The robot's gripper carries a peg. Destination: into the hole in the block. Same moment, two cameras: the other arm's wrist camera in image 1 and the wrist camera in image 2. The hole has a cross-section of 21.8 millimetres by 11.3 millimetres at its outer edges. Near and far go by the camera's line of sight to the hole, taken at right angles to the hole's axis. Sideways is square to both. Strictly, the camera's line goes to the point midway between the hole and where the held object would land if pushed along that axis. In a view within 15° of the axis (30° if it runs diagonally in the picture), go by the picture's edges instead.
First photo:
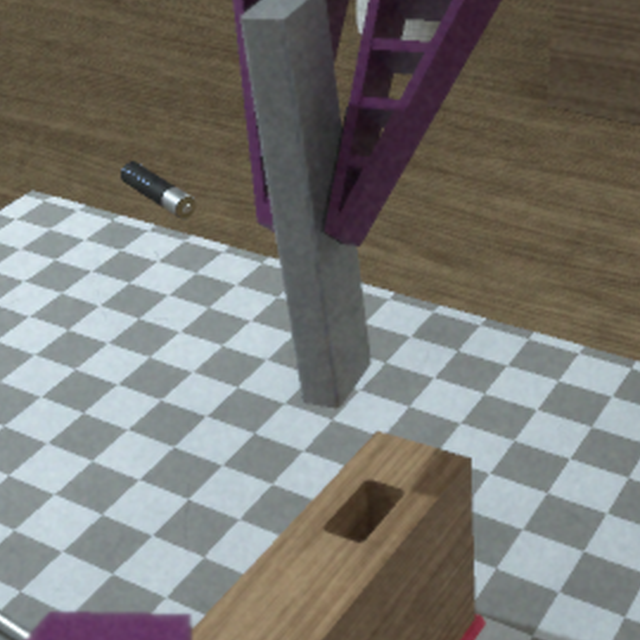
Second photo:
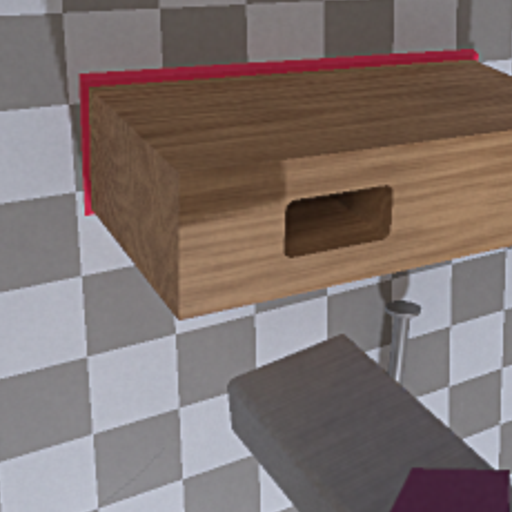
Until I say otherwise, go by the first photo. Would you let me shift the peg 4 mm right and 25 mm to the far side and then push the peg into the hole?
No. That move goes the wrong way. Tilt the peg's tail end 2° right, pivoting on its leading end. Turn it 7° clockwise, as seen from its tail end. Shift the peg 4 mm right and 25 mm to the near side. Then guide it straight in.
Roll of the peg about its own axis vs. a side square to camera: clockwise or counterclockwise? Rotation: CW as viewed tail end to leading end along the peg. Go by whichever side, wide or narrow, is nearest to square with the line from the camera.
clockwise
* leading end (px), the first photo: x=337, y=381
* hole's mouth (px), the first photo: x=364, y=510
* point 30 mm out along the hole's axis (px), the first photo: x=356, y=406
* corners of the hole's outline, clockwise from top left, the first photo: x=367, y=478, x=407, y=491, x=362, y=544, x=320, y=529
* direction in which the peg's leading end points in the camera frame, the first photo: [0.15, 0.83, 0.53]
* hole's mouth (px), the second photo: x=340, y=220
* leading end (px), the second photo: x=291, y=381
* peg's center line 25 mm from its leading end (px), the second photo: x=372, y=466
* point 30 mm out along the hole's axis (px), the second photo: x=425, y=287
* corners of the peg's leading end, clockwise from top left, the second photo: x=226, y=380, x=346, y=331, x=349, y=382, x=232, y=435
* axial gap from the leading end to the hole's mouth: 21 mm
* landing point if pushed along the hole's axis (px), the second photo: x=241, y=325
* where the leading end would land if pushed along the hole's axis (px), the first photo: x=343, y=449
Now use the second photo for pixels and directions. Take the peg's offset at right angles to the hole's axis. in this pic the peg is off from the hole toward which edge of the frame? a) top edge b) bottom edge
b
